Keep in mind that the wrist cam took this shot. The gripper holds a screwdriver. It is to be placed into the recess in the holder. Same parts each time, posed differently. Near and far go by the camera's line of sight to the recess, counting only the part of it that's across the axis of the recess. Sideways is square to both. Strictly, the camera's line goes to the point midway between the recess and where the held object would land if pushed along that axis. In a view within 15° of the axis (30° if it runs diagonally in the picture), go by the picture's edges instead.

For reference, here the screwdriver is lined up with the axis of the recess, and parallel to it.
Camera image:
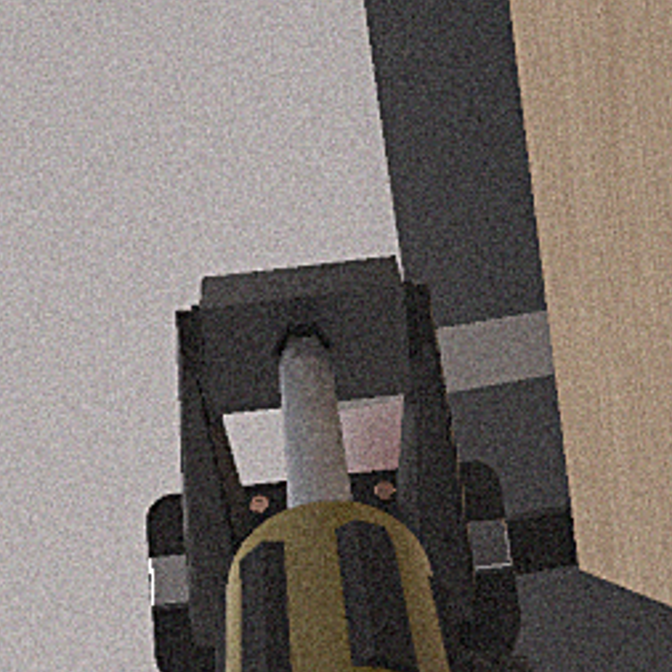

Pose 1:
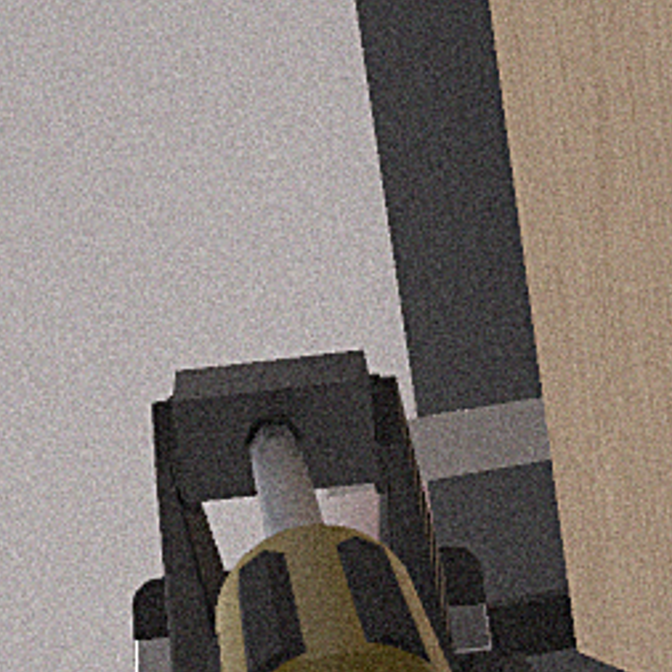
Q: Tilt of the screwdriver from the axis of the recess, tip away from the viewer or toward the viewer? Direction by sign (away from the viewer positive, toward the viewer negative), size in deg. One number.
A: 5
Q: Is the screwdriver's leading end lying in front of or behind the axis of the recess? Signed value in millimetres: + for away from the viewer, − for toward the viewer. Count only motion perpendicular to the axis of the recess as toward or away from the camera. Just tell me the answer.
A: -0.1
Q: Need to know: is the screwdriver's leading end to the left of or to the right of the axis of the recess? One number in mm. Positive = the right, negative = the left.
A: 0.0
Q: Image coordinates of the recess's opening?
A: (273, 442)
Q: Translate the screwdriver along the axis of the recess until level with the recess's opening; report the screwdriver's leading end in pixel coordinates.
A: (273, 441)

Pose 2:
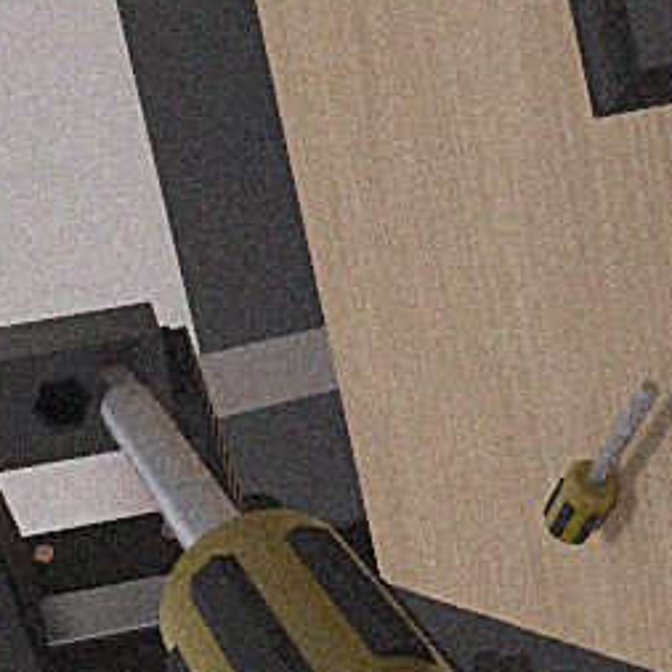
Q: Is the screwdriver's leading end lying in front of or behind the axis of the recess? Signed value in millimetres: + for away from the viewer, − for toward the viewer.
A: -2.2
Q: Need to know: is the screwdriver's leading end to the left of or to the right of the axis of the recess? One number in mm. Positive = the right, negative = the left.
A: 8.5
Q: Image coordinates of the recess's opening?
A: (64, 405)
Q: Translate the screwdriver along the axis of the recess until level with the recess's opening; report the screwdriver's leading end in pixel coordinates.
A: (113, 384)

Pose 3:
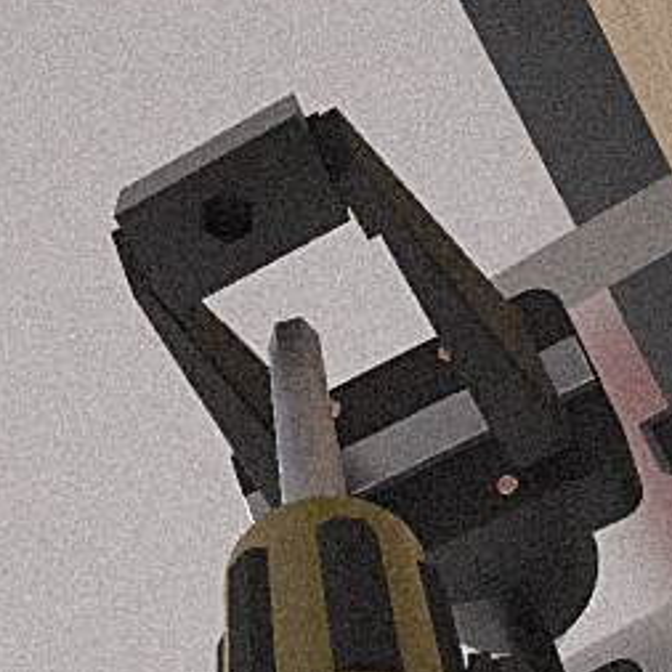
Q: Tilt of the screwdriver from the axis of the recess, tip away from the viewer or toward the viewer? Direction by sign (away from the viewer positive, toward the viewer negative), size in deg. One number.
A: -2
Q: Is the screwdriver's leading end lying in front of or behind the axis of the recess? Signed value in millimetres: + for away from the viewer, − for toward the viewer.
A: 17.3
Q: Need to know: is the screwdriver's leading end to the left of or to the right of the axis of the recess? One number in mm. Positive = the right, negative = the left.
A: 10.0
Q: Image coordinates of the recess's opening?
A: (228, 219)
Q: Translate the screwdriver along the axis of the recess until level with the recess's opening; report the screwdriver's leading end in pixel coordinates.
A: (291, 316)

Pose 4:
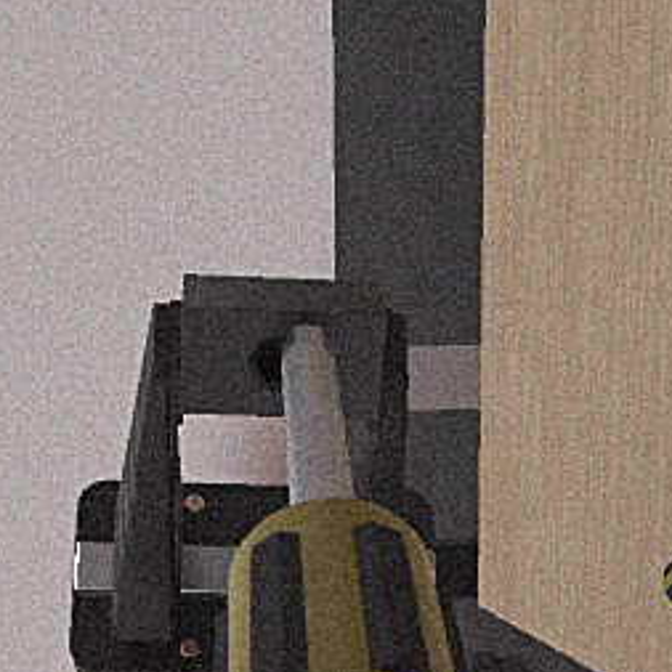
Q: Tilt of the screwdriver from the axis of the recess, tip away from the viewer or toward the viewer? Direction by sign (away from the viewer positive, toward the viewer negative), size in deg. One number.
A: -1
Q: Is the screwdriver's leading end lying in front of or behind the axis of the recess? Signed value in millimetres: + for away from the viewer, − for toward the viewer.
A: -3.4
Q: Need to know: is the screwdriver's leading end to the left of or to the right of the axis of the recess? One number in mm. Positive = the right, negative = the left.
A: 5.0
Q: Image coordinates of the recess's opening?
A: (278, 363)
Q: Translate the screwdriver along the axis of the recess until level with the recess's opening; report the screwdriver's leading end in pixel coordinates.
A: (306, 341)

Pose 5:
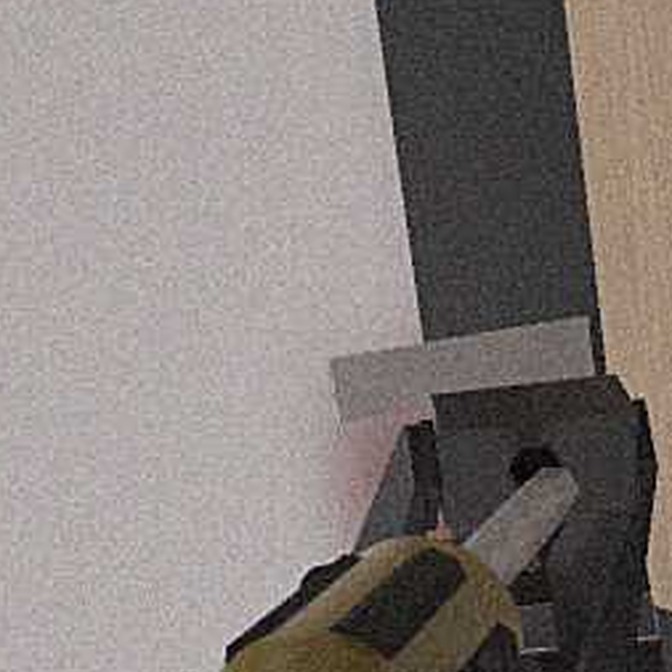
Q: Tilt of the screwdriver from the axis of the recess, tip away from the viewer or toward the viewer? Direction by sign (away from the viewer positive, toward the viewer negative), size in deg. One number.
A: 22
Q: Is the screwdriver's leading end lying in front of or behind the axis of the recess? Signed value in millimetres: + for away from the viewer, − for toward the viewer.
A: -1.1
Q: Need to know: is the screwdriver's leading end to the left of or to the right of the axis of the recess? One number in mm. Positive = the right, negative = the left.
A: 1.7
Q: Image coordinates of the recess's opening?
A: (536, 469)
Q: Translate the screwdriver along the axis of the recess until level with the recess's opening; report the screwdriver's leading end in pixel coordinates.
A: (542, 460)

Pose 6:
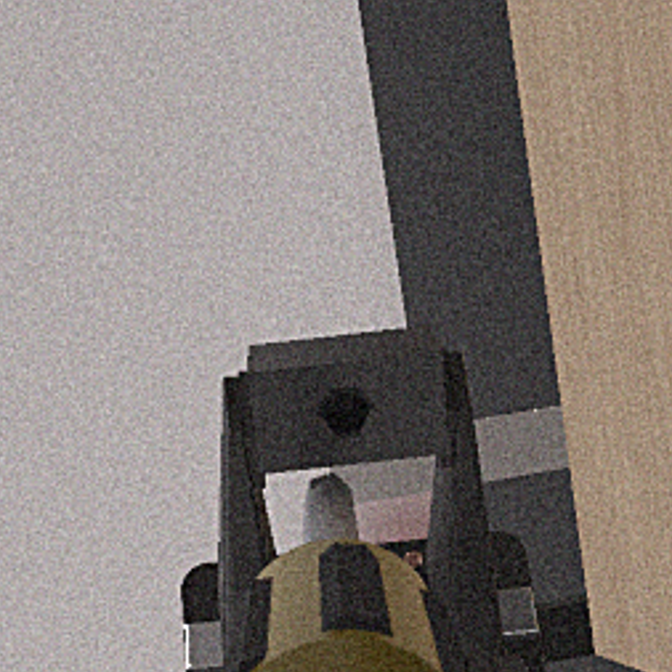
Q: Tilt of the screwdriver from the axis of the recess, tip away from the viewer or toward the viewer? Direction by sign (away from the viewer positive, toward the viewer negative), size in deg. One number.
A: 10
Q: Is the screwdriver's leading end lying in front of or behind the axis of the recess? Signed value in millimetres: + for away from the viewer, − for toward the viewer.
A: 11.0
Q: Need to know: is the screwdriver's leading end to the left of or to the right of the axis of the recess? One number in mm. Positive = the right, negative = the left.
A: -5.4
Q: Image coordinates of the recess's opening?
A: (346, 413)
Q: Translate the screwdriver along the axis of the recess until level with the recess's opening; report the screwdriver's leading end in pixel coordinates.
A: (325, 474)

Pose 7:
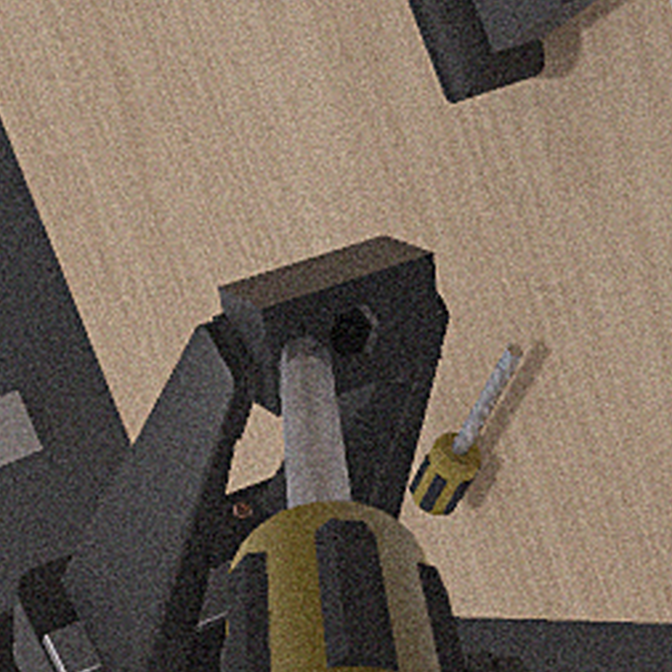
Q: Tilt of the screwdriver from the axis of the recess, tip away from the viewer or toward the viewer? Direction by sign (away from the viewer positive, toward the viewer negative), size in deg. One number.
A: 22
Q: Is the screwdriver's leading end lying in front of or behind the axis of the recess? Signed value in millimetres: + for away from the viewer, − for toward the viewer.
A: -8.2
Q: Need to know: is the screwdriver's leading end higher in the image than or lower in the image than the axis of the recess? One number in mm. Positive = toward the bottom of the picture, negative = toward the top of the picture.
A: 7.3
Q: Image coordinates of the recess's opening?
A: (353, 334)
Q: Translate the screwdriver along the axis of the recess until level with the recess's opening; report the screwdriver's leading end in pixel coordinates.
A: (298, 355)
